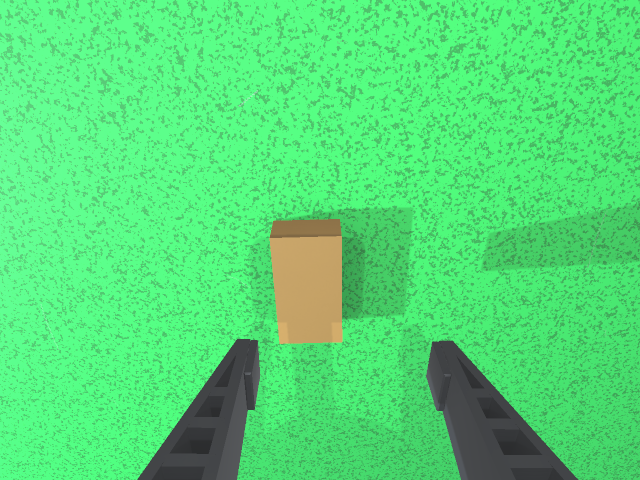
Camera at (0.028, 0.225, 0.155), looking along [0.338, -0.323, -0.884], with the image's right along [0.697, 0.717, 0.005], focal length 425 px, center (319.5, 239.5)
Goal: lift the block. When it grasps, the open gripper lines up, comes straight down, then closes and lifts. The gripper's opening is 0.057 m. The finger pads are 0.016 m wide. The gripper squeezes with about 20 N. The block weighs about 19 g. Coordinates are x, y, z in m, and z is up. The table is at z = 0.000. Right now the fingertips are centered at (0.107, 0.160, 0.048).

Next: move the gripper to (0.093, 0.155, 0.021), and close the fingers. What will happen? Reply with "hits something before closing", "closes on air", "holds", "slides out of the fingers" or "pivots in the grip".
closes on air

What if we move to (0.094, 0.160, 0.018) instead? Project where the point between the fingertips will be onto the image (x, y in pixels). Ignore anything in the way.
(318, 285)
